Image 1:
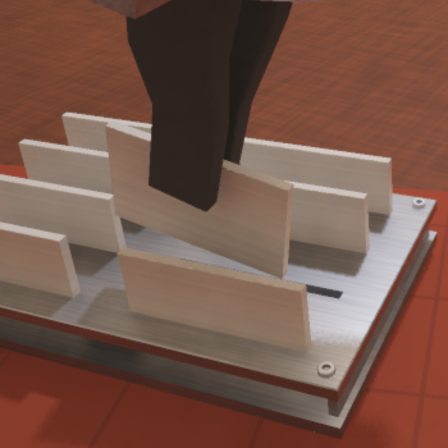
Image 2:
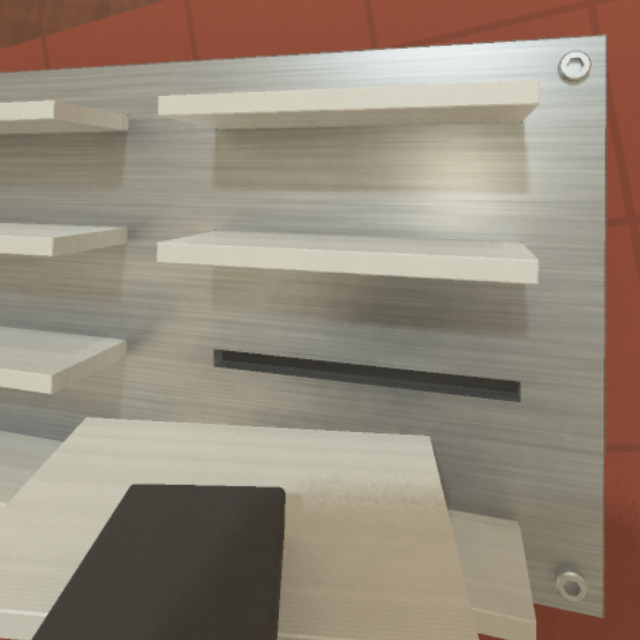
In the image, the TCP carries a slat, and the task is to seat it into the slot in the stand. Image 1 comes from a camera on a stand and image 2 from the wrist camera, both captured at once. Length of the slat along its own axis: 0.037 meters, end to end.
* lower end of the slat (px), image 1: [199, 243]
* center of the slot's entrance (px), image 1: [255, 277]
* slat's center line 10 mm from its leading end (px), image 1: [198, 220]
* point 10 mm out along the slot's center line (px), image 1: [252, 253]
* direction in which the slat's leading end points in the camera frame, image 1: [-0.11, 0.79, 0.60]
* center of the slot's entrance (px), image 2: [354, 373]
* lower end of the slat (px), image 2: [253, 435]
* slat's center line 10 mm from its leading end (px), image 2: [241, 472]
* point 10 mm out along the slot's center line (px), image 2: [343, 393]
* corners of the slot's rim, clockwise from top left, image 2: [213, 349], [520, 381], [520, 402], [213, 366]
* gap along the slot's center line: 15.5 mm
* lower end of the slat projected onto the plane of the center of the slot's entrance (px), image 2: [282, 399]
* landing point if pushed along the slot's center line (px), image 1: [205, 281]

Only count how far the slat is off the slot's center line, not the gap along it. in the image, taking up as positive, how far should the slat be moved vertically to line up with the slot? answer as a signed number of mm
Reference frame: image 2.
+6.9 mm

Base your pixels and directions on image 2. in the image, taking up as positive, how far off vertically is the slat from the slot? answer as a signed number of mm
-6.9 mm

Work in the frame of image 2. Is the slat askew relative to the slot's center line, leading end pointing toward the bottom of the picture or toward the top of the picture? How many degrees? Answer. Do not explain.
up, 6 degrees

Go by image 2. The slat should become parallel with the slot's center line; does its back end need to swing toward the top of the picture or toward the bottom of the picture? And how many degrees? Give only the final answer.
up, 6 degrees

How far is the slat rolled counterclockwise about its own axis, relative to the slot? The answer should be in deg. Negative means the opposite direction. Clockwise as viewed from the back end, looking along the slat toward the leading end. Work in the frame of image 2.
-1

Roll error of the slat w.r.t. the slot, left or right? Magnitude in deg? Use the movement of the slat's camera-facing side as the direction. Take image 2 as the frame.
right, 1 degree

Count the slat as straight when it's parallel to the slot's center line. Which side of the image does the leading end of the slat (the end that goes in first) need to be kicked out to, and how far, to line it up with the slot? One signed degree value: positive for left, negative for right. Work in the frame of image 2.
-11°

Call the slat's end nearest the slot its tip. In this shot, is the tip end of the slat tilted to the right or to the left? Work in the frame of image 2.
It's tilted to the left.
